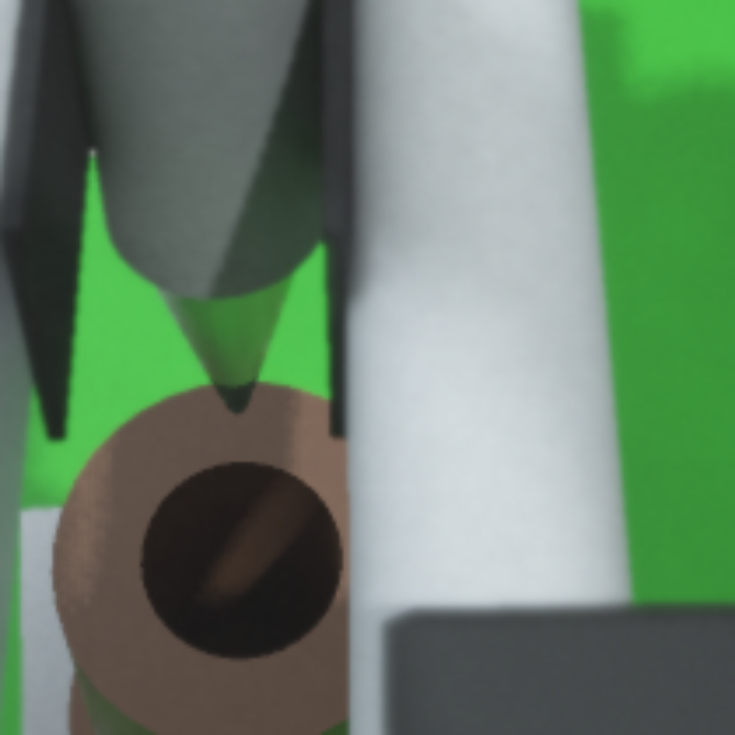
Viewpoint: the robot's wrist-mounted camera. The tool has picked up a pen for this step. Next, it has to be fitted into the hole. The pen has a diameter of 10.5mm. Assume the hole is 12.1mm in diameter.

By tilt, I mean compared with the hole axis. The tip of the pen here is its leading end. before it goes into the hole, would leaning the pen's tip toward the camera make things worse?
yes
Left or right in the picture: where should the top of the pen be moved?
Right
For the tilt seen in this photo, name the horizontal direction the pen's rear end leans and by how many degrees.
Left, 2°
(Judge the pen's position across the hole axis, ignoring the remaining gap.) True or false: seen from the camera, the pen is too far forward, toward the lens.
False
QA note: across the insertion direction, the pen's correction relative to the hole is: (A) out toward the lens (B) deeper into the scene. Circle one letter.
A
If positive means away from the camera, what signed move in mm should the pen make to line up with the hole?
-1 mm
